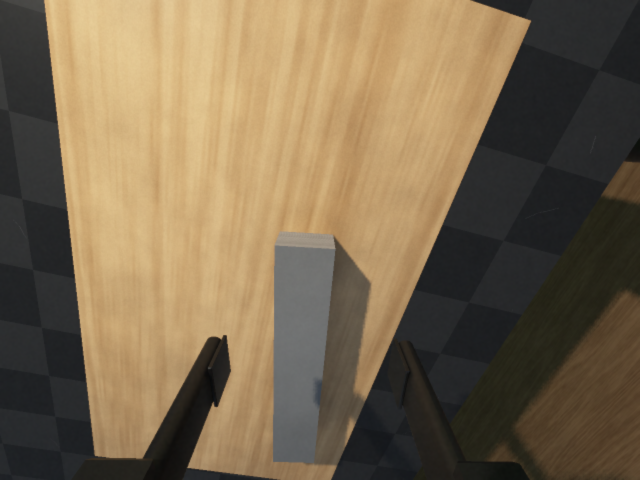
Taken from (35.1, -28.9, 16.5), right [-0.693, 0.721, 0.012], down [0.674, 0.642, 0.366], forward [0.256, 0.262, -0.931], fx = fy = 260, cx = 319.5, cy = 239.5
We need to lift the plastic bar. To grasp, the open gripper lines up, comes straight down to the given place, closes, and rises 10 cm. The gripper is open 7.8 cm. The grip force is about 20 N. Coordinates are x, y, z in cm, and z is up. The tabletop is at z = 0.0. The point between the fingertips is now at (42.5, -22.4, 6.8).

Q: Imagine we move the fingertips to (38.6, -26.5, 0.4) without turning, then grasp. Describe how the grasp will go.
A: The fingers miss it, and close on air.

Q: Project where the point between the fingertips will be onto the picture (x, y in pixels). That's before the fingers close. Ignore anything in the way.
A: (306, 208)

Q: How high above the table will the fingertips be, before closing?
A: 0.4 cm

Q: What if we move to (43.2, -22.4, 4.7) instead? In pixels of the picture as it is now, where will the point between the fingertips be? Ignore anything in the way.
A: (301, 333)

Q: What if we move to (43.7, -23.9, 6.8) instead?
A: (270, 352)

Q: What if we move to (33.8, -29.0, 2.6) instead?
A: (334, 114)

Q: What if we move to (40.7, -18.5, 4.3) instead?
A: (379, 340)

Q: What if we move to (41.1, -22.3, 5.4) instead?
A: (330, 320)

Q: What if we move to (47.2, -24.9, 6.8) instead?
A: (209, 380)

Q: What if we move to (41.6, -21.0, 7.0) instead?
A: (343, 363)

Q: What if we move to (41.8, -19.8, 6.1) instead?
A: (354, 362)
